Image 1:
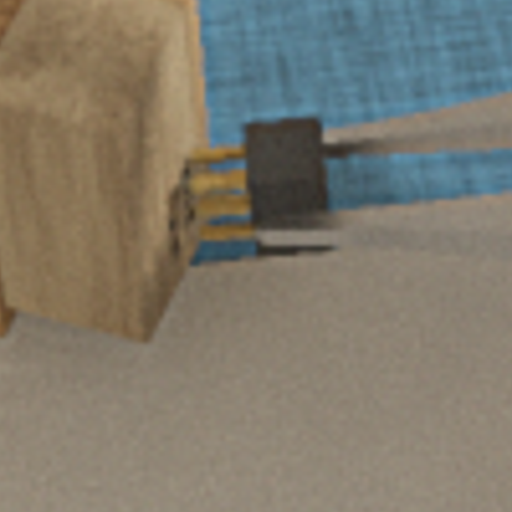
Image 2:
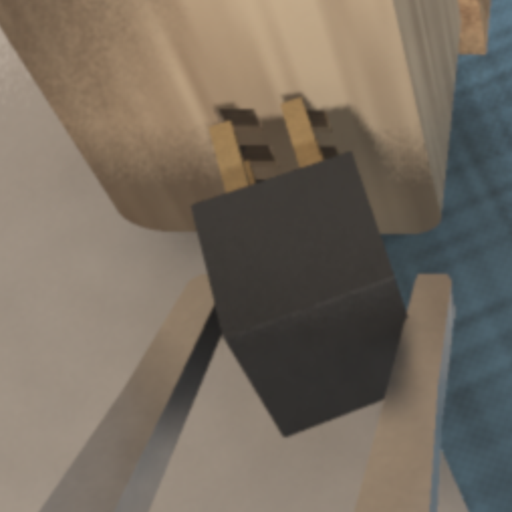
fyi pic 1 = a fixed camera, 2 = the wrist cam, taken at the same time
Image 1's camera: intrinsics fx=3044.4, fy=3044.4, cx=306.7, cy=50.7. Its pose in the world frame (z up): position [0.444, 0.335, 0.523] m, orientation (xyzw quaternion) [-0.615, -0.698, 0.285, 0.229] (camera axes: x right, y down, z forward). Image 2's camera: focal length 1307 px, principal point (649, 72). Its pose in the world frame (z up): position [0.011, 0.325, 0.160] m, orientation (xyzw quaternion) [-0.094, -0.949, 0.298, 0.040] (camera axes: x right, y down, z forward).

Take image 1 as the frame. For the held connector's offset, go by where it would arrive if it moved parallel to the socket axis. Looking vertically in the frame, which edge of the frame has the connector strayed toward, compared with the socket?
The top edge
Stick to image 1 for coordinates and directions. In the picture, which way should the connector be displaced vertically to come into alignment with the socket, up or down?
Down
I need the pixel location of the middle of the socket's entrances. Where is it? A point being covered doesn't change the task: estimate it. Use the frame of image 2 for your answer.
(287, 156)
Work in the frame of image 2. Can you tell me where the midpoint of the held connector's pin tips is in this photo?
(274, 157)
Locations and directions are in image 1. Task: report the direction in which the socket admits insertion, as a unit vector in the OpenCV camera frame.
[-0.94, -0.23, 0.25]
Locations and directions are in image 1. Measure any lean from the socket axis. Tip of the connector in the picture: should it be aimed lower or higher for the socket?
higher
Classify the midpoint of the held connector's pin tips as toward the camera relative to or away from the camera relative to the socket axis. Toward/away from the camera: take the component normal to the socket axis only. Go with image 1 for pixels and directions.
toward
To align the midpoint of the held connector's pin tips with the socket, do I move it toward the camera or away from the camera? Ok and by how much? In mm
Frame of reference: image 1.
away, 4.3 mm
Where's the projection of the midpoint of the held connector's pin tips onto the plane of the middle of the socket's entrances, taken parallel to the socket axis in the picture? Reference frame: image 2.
(279, 131)
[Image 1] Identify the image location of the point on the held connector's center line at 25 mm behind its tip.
(313, 184)
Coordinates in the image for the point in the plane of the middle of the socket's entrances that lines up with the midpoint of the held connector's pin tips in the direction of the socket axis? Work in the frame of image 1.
(180, 191)
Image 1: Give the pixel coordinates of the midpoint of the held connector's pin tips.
(196, 195)
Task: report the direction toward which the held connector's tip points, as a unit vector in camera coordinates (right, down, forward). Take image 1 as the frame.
[-1.00, 0.09, 0.02]
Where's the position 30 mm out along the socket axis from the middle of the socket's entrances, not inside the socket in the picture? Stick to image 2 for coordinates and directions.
(243, 392)
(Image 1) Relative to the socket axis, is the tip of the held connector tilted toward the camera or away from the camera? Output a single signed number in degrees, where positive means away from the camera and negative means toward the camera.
-12.3
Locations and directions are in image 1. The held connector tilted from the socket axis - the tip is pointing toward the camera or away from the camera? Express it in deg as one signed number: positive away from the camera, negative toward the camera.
-12.3
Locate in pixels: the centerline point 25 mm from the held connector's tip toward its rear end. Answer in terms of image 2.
(328, 339)
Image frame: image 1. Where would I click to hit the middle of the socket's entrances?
(181, 209)
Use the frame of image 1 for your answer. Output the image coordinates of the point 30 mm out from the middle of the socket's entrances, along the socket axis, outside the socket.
(313, 243)
